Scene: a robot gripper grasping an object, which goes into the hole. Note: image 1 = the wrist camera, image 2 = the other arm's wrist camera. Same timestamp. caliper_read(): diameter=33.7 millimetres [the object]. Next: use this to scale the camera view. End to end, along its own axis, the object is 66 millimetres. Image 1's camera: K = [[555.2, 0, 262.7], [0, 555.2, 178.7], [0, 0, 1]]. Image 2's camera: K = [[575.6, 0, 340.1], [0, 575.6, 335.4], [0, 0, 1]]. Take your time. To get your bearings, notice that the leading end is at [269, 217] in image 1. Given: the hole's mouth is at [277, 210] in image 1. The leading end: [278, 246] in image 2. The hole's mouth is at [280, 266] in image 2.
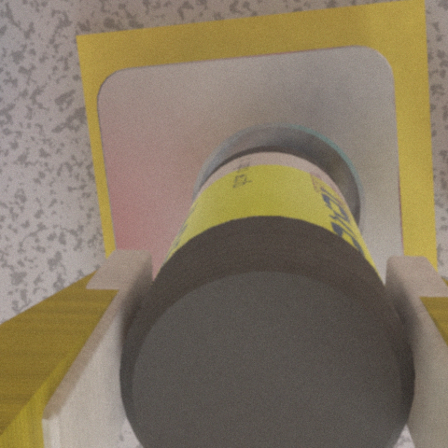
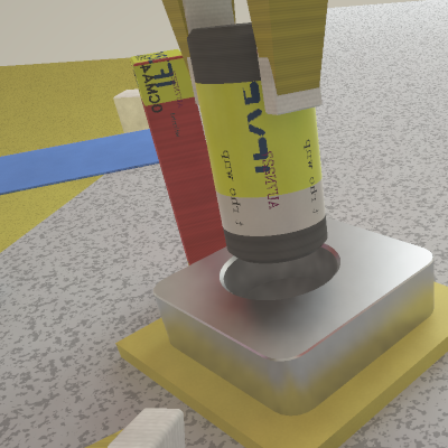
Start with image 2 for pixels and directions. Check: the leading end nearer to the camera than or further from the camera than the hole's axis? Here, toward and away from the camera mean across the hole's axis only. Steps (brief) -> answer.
Image 2: leading end at [278, 246], hole at [280, 266]
Image 1: leading end at [269, 217], hole at [277, 210]
Let g be the gap along the axis, d the offset away from image 2's camera, and s the offset to the right in image 2
s ≈ 0.6 mm
In image 2 it looks 6.9 mm out along the axis: 0.88 g + 0.48 d = 6.9
In image 1 it looks -1.1 mm across the axis (right is positive): 0.97 d - 0.25 s = -1.1
Solving: g = 8.4 mm, d = -1.0 mm
Answer: nearer
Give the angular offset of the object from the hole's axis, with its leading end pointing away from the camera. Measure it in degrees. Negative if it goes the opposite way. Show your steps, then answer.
If it were straight, the object would be seen about 63° from end-on
It's seen about 70° from end-on
Its tail end leans 70 - 63 = 7° further from the camera, so its leading end points nearer to the camera
Answer: -7
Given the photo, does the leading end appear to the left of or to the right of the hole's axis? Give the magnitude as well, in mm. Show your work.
Leading end at [278, 246], hole at [280, 266]
Gap along the axis ≈ 8.4 mm
Pushed straight in, it lands at [282, 267]
Its miss has a component of 1.8 px to the right
Scale that way ≈ 2.91 px/mm
Offset = 1.8 / 2.91 = 0.6 mm
Answer: right, 0.6 mm
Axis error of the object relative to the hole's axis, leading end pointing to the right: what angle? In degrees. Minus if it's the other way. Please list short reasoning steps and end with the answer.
Leading end at [278, 246]
50 mm back along its center line: [255, 84]
If it were straight, that would be at [250, 88]
The difference has a component of 5.0 px to the right
At about 3.49 px/mm, that's 5.0 / 3.49 = 1.4 mm
Its tail end leans asin(1.4 / 50) = 2° that way, so its leading end points to the left
Answer: -2
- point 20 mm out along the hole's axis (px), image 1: [270, 230]
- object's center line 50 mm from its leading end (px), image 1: [267, 326]
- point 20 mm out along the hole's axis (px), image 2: [270, 213]
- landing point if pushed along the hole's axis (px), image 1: [272, 210]
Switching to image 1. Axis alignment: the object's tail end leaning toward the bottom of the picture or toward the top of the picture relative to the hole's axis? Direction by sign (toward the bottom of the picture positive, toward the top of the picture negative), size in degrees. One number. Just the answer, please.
+5
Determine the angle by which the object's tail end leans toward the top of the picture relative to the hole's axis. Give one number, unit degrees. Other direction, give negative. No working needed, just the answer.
-5
